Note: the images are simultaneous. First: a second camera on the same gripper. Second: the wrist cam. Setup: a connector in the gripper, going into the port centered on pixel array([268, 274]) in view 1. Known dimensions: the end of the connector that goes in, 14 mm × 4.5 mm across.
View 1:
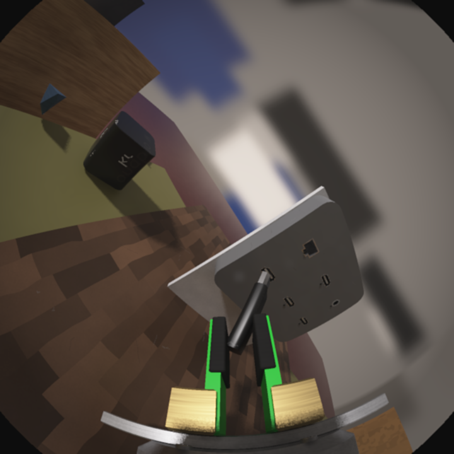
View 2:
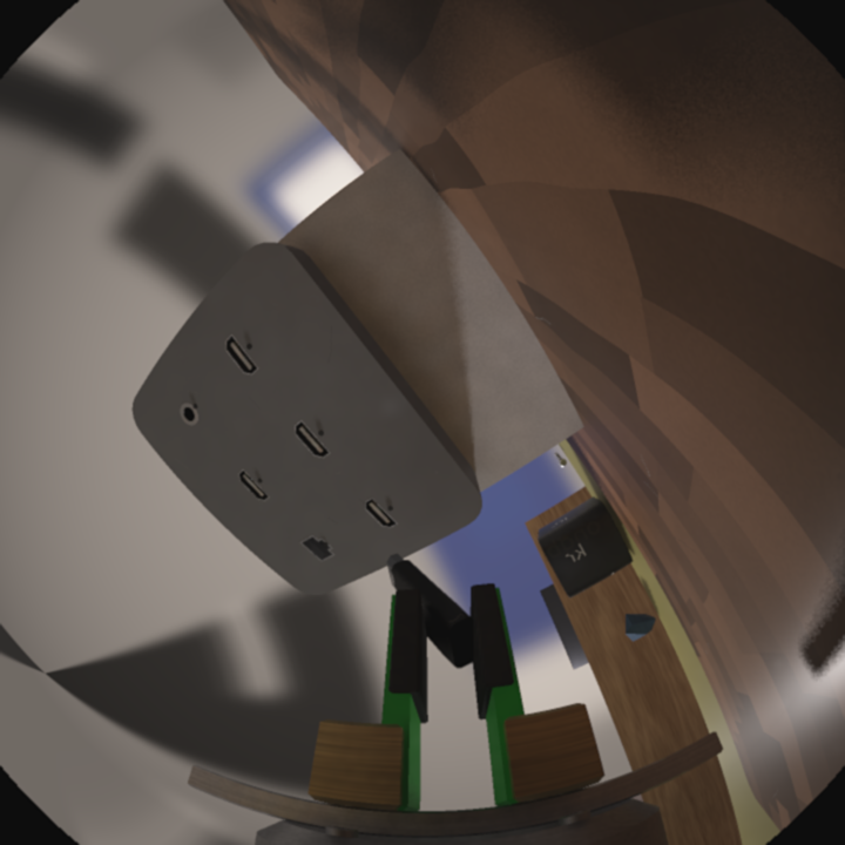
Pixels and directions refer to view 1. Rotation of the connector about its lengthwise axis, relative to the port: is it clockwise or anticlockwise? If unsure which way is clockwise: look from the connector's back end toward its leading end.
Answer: Clockwise

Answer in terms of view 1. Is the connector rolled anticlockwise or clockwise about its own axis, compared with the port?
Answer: Clockwise

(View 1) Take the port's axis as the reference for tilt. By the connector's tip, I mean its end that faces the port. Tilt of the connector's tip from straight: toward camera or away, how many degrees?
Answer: Toward, 9.5°

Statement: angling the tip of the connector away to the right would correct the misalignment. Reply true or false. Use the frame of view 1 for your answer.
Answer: false

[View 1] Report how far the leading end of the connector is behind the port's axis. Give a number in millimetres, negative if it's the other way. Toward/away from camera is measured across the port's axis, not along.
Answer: -13.1

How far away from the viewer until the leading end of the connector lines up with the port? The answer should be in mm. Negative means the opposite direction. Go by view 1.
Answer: 13.1
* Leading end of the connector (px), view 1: (266, 278)
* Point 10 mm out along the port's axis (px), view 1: (271, 283)
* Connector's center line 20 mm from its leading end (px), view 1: (254, 307)
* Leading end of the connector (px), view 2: (394, 571)
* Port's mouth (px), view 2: (379, 514)
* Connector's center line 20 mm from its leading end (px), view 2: (419, 598)
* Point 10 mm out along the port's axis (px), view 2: (376, 531)
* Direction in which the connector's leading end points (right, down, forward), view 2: [-0.44, -0.05, 0.90]
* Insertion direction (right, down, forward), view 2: [0.00, -0.39, 0.92]
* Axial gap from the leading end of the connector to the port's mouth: 18.7 mm
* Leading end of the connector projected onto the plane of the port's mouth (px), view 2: (397, 537)
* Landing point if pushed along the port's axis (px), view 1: (261, 261)

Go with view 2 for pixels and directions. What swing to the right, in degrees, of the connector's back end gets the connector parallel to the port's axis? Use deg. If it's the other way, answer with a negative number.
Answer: -23.0

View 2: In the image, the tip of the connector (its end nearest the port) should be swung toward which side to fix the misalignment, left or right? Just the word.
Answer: right
